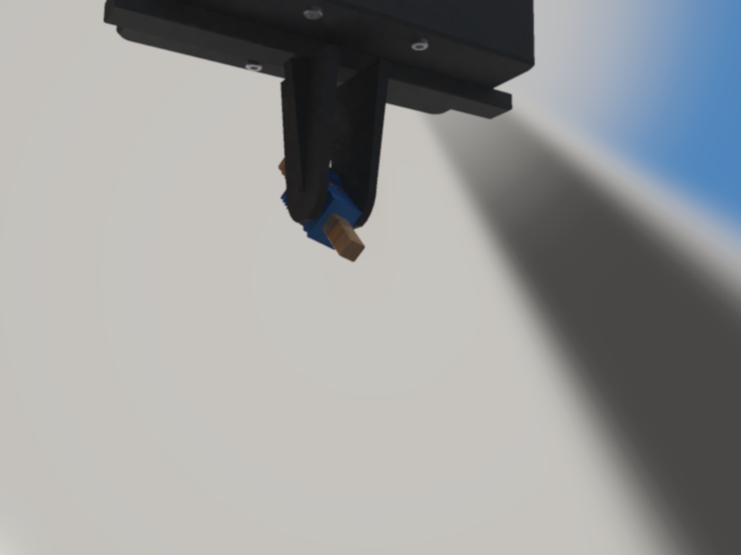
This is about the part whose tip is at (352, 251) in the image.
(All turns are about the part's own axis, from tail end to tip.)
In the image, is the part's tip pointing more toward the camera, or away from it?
Toward
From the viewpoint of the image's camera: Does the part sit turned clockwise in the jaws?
Yes
